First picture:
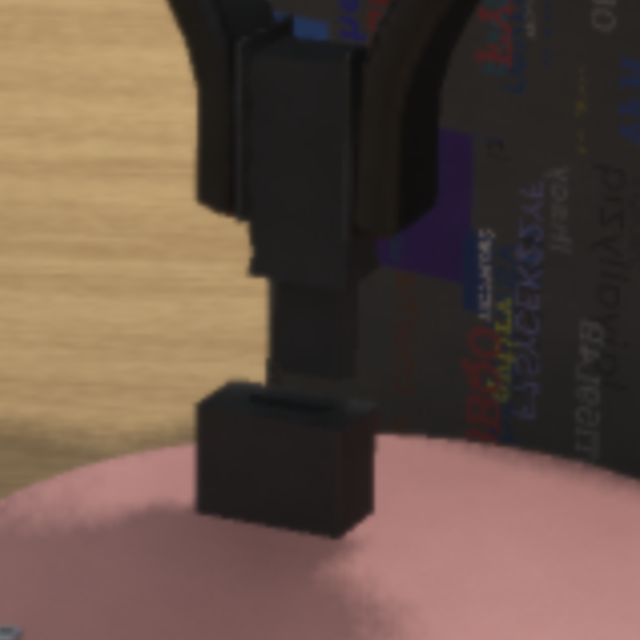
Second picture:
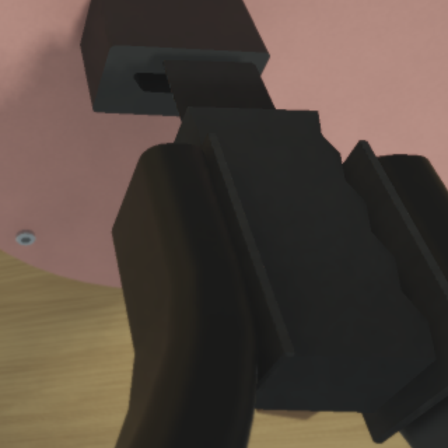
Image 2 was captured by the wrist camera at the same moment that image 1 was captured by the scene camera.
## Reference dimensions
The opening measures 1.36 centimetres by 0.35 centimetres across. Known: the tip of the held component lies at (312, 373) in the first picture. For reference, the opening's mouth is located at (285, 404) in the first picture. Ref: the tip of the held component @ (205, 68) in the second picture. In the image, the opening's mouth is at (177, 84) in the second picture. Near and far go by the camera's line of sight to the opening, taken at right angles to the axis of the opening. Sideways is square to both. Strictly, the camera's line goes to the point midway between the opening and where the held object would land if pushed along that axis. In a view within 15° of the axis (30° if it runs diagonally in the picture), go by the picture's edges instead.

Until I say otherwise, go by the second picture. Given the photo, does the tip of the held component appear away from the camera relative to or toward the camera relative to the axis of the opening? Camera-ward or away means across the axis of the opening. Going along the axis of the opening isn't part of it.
toward
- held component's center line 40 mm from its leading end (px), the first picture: (316, 97)
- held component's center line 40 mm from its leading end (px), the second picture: (302, 322)
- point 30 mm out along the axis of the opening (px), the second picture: (232, 248)
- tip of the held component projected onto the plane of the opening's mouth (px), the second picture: (200, 54)
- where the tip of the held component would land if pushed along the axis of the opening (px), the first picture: (311, 394)
